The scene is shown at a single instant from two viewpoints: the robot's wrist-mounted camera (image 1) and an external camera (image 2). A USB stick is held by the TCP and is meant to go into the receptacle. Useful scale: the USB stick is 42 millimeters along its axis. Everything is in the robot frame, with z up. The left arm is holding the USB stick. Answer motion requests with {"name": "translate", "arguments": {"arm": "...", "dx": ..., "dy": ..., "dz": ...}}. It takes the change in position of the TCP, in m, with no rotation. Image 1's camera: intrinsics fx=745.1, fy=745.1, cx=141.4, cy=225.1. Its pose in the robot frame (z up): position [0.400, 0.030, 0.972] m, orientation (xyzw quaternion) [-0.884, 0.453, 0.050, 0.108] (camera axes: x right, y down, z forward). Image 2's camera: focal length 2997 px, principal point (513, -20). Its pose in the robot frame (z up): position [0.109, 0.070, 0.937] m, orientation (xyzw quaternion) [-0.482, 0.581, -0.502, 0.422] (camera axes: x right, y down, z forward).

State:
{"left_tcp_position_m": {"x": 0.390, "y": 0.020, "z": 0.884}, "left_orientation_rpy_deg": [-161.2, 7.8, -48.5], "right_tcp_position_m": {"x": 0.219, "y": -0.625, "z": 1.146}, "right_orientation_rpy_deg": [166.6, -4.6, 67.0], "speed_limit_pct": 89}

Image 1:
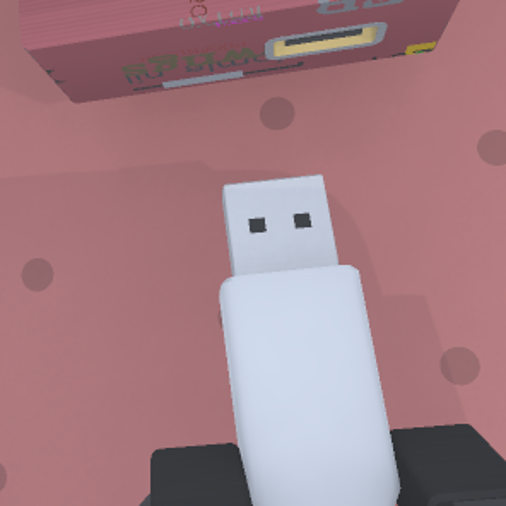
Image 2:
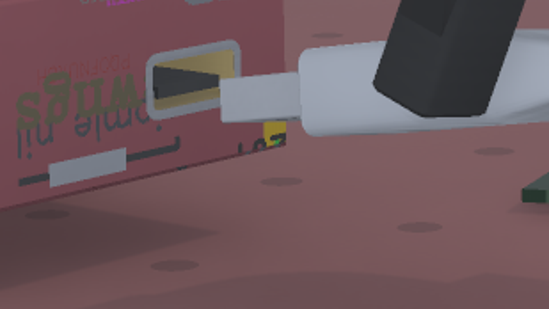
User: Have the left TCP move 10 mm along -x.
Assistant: {"name": "translate", "arguments": {"arm": "left", "dx": -0.010, "dy": 0.000, "dz": 0.000}}
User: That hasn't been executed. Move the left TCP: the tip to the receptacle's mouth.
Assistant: {"name": "translate", "arguments": {"arm": "left", "dx": 0.019, "dy": 0.005, "dz": -0.001}}
